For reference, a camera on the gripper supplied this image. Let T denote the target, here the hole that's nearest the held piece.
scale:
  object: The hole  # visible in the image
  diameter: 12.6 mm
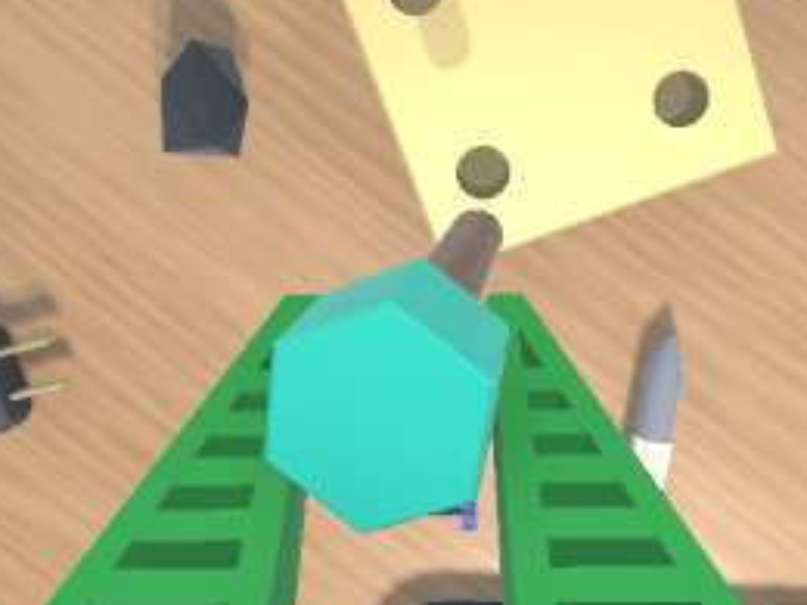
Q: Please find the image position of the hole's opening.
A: (483, 172)
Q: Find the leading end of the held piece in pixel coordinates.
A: (476, 235)
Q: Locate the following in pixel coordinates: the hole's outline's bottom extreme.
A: (482, 199)
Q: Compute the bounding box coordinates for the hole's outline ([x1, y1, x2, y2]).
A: [456, 145, 510, 199]
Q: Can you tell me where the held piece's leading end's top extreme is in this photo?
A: (476, 208)
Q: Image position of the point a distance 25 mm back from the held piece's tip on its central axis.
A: (458, 268)
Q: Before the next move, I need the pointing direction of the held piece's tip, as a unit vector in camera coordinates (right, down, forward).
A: [0.16, -0.27, 0.95]
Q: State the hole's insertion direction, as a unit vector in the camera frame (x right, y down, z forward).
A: [0.05, -0.27, 0.96]
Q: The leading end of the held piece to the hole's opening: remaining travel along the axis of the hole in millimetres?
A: Can't tell exactly when looking along the axis: roughly 35 to 57 mm. A side view would settle it.
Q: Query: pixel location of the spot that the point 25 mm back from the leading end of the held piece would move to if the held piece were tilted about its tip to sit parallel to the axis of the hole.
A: (476, 268)
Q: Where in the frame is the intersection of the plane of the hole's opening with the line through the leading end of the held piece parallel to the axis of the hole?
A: (476, 197)
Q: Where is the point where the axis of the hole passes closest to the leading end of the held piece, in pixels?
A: (484, 205)
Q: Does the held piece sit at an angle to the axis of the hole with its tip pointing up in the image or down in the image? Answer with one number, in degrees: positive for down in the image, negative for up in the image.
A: 0
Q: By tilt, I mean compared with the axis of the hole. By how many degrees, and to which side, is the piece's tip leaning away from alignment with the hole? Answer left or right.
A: 6 degrees, right
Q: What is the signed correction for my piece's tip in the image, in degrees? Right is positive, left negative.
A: -6°
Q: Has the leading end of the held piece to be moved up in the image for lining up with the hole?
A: yes
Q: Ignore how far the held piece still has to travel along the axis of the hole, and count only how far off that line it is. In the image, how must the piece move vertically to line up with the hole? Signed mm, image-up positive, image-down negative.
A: +5.6 mm
